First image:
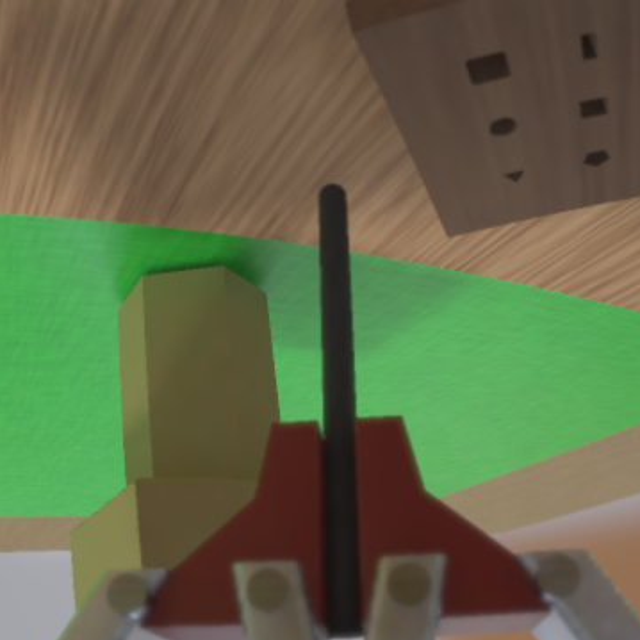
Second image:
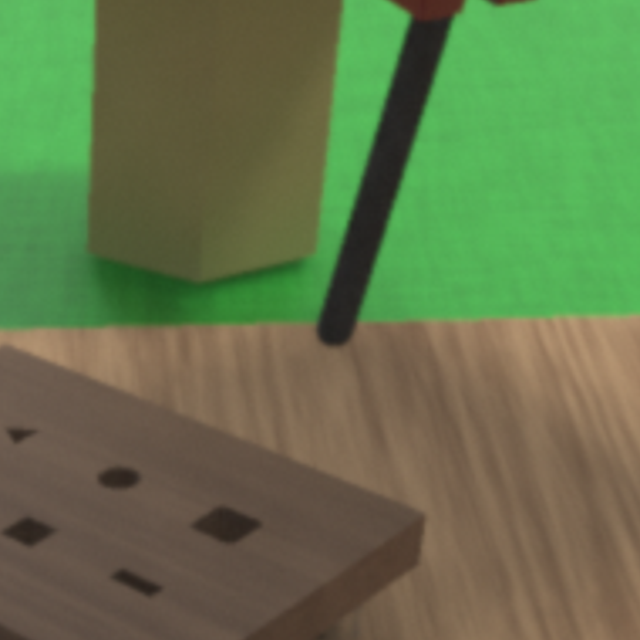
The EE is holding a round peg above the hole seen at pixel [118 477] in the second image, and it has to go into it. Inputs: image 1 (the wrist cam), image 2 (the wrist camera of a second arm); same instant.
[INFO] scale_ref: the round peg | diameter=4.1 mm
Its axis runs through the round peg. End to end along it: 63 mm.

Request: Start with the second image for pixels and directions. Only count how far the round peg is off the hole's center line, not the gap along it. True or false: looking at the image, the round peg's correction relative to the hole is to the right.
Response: False

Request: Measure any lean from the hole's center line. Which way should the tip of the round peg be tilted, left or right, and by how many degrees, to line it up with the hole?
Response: Right, 9.2 degrees

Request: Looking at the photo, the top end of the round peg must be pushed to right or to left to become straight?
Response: left

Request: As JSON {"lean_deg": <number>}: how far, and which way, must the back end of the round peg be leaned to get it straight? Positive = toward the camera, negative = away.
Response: {"lean_deg": -3.1}

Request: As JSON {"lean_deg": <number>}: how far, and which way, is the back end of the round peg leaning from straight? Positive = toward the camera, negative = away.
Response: {"lean_deg": 3.1}

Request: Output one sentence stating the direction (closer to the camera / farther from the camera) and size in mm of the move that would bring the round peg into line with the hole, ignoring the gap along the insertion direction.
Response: Move it 16.8 mm closer to the camera.

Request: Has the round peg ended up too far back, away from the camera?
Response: Yes

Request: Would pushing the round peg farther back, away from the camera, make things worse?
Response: Yes
